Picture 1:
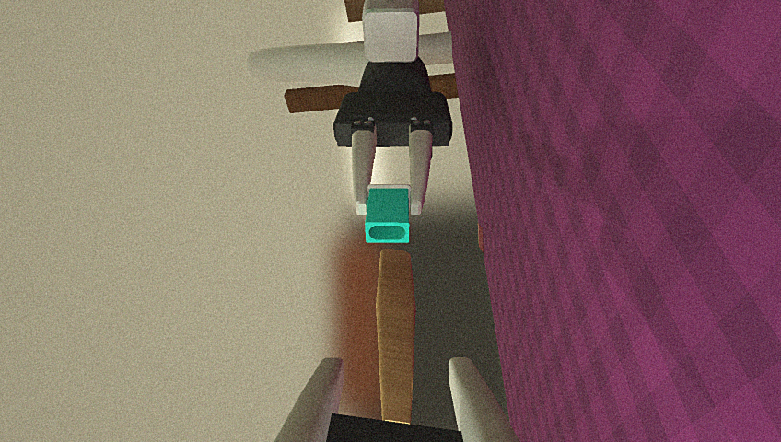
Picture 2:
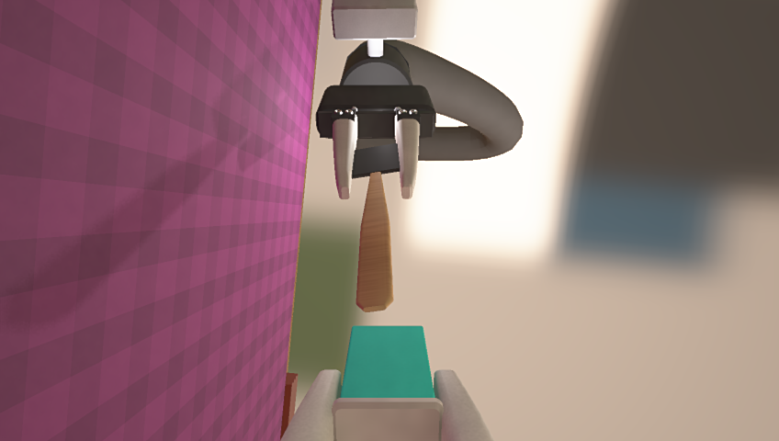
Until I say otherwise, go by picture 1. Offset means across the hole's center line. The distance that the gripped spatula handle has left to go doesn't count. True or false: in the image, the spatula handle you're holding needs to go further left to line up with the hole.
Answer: True

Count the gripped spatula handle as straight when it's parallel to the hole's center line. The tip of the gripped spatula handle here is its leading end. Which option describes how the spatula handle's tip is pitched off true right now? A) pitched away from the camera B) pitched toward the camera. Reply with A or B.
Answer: A

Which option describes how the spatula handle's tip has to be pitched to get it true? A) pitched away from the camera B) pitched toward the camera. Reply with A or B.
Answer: B

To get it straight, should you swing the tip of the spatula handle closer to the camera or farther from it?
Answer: closer

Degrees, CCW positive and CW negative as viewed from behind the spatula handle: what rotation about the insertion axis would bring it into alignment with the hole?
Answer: 9°

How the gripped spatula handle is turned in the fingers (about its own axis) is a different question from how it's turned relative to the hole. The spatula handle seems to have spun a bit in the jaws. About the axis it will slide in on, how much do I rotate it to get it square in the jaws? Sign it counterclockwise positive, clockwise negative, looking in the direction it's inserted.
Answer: 9°

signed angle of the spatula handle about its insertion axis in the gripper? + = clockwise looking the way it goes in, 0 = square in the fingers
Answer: +9°

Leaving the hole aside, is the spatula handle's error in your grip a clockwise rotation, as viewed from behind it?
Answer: Yes

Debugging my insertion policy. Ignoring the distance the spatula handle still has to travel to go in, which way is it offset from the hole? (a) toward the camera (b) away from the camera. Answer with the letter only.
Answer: a
